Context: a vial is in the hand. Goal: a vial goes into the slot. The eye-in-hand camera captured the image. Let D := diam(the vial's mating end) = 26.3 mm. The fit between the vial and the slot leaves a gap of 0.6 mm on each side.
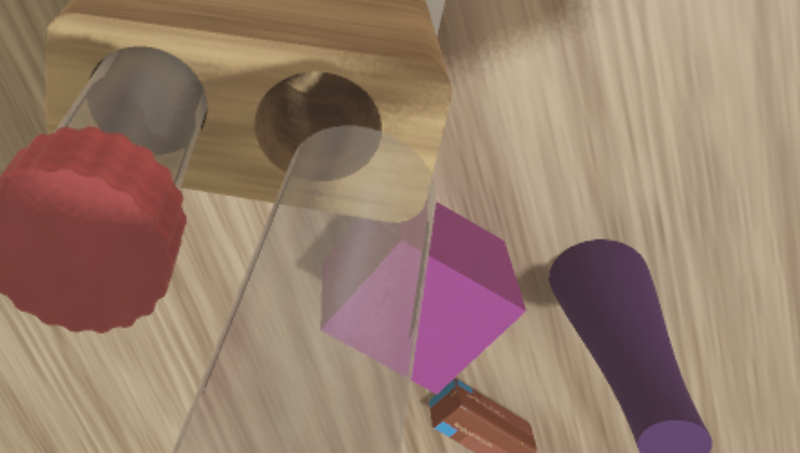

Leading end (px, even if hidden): [361, 182]
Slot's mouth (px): [317, 128]
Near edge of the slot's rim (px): [316, 71]
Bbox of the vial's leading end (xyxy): [298, 128, 429, 231]
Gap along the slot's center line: 25.1 mm
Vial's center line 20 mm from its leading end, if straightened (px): [365, 257]
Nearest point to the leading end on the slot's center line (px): [313, 199]
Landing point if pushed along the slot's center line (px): [358, 112]
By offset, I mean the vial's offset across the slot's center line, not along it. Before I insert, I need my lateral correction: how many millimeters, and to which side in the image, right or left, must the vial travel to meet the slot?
8.7 mm, left
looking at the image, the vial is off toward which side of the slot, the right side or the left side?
the right side
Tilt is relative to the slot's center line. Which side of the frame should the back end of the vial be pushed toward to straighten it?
Right
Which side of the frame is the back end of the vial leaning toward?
Left
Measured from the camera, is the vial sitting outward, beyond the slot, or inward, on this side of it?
Inward
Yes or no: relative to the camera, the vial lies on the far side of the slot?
No
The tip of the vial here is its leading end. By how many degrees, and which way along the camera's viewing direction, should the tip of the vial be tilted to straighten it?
6.0° away from the camera
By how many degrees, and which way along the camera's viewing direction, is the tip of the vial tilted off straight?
6.0° toward the camera
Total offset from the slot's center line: 9.7 mm
